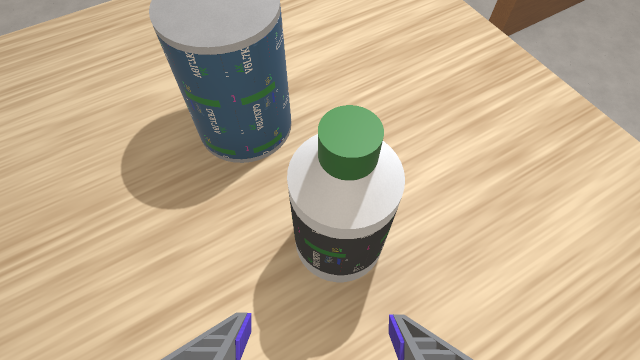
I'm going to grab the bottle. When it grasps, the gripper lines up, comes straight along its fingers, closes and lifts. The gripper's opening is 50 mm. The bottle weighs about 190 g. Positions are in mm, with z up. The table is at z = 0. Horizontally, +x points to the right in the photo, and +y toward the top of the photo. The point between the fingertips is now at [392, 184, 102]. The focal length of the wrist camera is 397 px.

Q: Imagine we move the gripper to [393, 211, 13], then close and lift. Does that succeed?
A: No.
